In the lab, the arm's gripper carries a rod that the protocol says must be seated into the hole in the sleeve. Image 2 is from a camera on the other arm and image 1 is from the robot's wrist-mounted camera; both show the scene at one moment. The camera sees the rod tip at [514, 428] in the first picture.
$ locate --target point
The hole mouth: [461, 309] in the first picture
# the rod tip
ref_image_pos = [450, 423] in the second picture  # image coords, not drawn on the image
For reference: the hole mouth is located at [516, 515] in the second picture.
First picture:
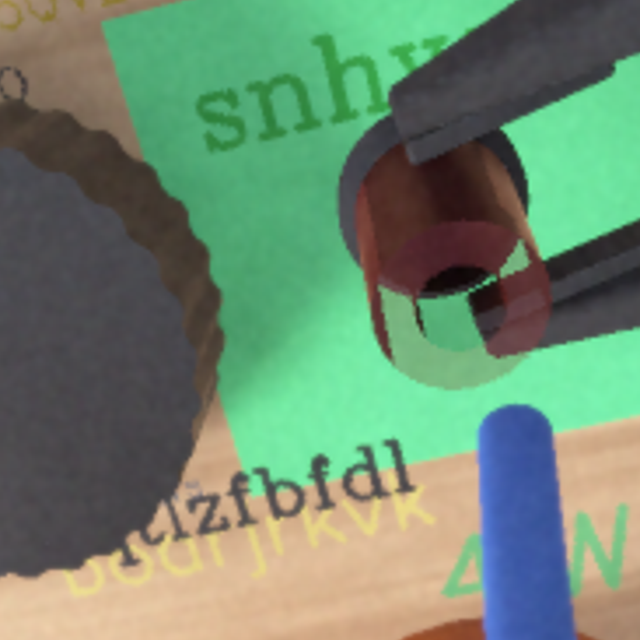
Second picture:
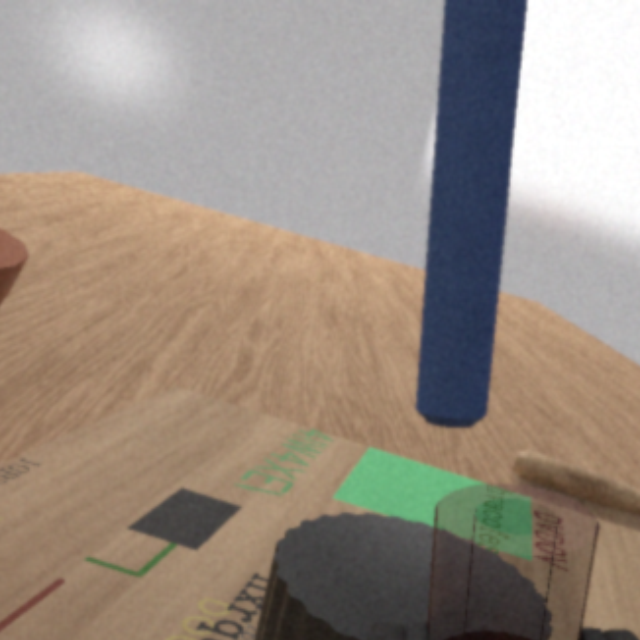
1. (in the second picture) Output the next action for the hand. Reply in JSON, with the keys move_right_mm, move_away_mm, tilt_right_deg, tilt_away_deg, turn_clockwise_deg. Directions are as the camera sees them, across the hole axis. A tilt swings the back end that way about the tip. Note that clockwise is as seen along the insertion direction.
{"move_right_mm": 7.1, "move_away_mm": 1.8, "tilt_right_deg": 0, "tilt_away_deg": -7, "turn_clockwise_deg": 0}
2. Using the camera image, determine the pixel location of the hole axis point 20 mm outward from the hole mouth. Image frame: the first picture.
[496, 435]
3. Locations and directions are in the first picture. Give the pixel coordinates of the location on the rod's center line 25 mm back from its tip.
[529, 624]
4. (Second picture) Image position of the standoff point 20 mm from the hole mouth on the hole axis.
[540, 309]
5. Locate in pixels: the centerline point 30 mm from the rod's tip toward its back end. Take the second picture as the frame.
[482, 52]
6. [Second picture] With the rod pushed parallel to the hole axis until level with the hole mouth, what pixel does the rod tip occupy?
[443, 516]
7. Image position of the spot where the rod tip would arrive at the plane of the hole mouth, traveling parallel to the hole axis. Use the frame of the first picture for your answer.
[497, 371]
